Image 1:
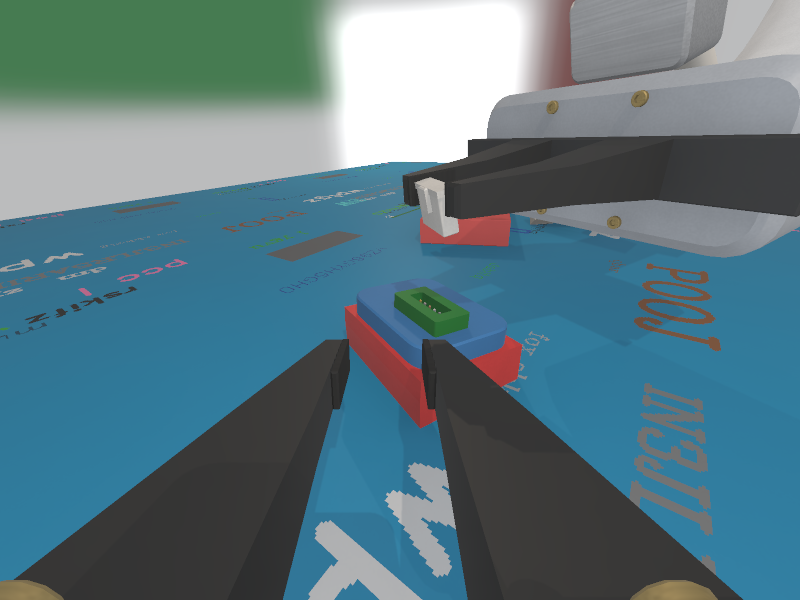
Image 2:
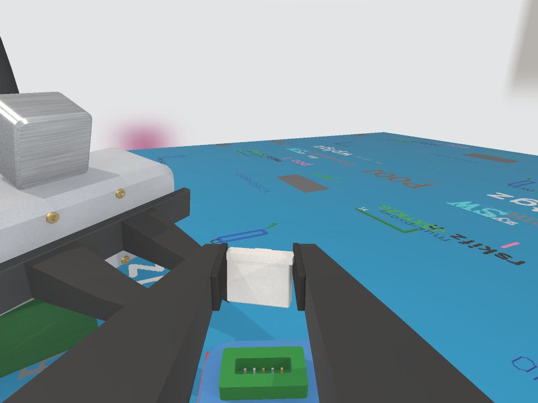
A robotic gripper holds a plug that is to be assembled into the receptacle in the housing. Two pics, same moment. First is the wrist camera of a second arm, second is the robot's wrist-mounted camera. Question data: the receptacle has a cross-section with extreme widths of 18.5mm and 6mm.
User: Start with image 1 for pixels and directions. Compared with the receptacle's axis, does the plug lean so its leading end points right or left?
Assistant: Right
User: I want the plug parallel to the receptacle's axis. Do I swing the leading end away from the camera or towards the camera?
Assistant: Towards
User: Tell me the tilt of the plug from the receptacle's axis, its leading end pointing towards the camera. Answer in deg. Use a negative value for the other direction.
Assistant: -9
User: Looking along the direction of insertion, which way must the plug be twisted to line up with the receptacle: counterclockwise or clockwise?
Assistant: counterclockwise
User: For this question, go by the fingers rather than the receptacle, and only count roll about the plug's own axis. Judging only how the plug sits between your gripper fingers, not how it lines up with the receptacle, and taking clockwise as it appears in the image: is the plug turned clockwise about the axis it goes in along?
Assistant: Yes
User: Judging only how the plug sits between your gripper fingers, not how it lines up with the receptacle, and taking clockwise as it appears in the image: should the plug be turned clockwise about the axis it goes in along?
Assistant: No
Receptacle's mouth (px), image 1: [429, 302]
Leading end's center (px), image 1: [440, 227]
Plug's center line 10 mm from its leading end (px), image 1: [435, 198]
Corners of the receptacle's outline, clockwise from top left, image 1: [409, 294], [422, 292], [452, 310], [438, 314]
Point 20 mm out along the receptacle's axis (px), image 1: [433, 249]
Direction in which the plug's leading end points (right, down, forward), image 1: [0.22, 0.84, 0.50]
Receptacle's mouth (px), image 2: [263, 365]
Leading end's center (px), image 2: [259, 301]
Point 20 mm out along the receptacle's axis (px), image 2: [262, 317]
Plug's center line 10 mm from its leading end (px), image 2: [259, 267]
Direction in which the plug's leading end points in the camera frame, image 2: [-0.01, 0.99, 0.13]
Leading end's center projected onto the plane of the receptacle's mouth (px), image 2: [260, 369]
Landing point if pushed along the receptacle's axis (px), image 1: [434, 302]
